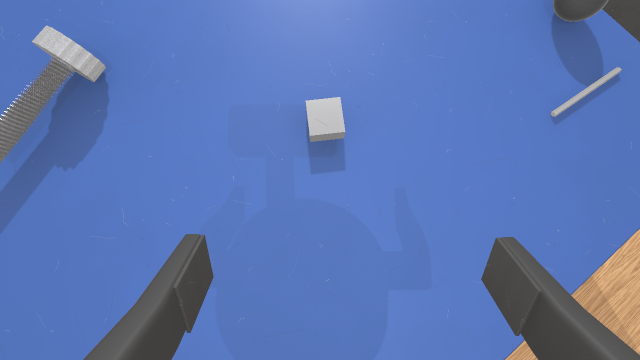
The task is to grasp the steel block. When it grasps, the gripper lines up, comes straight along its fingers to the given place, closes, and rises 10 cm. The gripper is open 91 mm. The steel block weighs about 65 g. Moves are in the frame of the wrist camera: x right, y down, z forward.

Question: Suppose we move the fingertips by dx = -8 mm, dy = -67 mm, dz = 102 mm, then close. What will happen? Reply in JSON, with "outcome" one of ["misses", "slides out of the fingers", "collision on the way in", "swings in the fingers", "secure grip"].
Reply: {"outcome": "misses"}

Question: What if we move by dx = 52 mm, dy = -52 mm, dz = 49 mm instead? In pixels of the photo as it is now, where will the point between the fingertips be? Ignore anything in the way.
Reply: [446, 125]

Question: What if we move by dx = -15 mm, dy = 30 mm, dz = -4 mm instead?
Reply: [302, 355]

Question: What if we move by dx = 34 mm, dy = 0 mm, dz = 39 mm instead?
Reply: [415, 235]

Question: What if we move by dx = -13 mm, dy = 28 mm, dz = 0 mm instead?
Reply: [310, 344]
